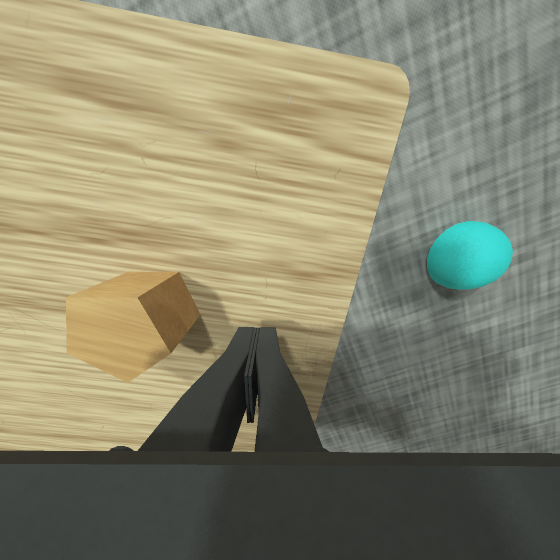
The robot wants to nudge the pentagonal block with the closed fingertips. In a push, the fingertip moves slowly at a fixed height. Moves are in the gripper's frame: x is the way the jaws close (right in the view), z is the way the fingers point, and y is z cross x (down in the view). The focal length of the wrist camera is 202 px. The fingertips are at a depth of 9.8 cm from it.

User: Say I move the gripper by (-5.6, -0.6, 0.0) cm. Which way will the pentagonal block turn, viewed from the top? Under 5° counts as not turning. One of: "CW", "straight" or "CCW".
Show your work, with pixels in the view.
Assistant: The push goes from (257, 347) to (138, 335).
In the view, it goes mostly left.
The center of mass is at (141, 318).
The push's line passes below the center of mass.
Pushing left, below the center of mass, turns it clockwise.
Answer: CW

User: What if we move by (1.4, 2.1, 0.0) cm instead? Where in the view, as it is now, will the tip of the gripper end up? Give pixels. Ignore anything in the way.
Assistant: (285, 381)

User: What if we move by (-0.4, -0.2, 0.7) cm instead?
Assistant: (250, 335)
